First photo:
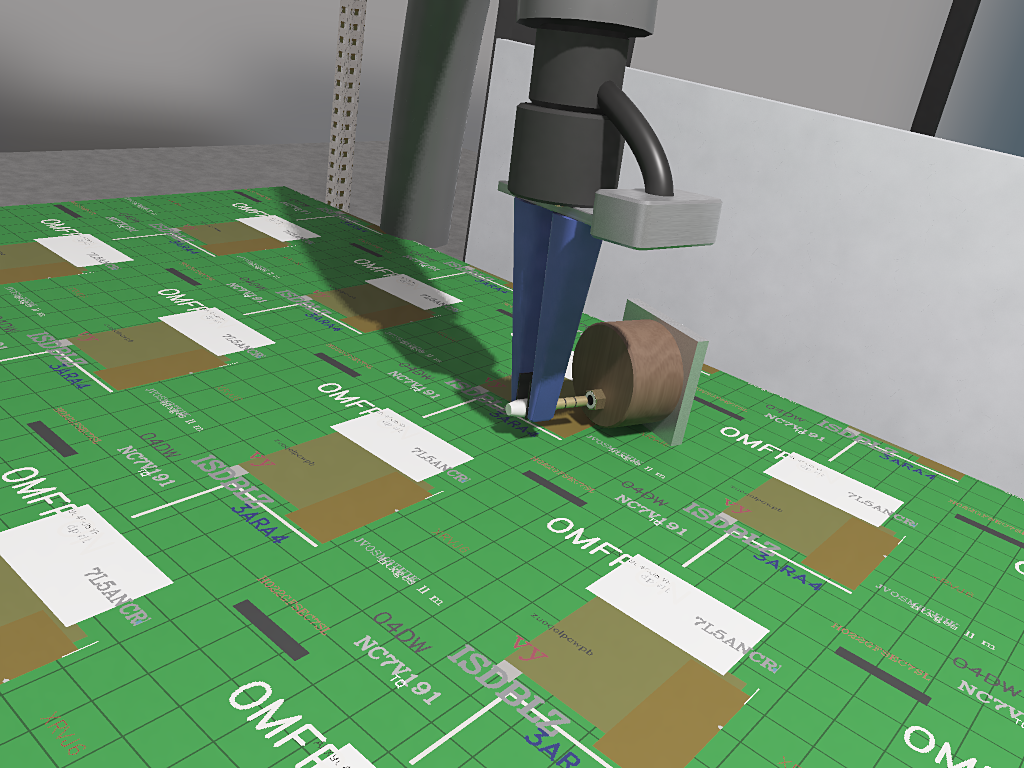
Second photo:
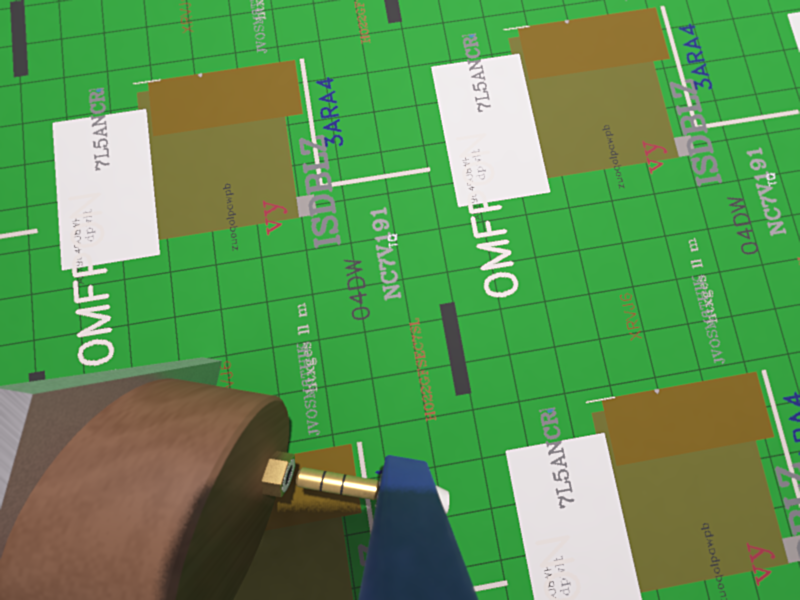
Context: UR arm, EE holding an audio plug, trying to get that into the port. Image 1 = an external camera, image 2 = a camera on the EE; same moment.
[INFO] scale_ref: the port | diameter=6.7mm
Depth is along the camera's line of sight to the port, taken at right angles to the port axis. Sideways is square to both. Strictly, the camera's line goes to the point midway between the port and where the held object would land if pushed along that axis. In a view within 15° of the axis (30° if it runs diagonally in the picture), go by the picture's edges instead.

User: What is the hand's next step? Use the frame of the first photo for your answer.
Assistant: It's lined up and straight, so push it straight in.
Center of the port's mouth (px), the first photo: (590, 400)
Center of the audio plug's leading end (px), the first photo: (585, 400)
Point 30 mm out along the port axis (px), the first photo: (549, 404)
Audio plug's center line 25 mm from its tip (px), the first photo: (552, 404)
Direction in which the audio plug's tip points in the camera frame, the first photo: [0.85, -0.08, 0.51]
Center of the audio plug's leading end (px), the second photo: (298, 476)
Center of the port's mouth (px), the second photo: (288, 474)
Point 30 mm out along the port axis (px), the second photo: (368, 488)
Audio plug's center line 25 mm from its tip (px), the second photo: (364, 487)
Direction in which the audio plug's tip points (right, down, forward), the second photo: [-0.99, -0.16, 0.01]
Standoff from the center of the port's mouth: 3.5 mm
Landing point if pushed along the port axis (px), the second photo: (288, 474)
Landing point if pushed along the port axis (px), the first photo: (590, 400)
